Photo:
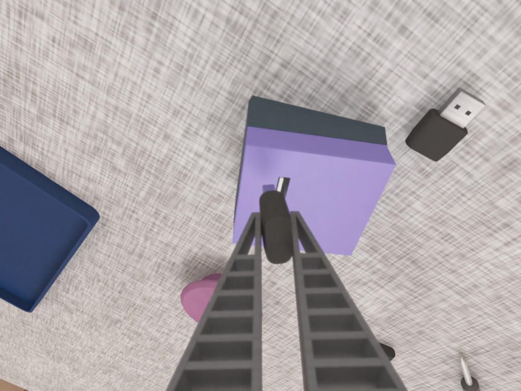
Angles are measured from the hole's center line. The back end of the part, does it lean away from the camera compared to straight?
No
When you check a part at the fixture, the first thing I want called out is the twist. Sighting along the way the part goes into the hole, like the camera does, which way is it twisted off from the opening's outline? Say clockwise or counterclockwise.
counterclockwise
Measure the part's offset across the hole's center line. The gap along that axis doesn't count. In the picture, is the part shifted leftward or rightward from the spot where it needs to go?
It's shifted leftward.
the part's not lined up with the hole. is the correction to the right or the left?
to the right
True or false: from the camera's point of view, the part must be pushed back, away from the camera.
True
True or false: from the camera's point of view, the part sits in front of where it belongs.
True
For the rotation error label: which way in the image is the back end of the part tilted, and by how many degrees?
Right, 6°
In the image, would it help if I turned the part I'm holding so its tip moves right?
Yes
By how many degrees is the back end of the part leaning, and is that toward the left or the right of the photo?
6°, toward the right.
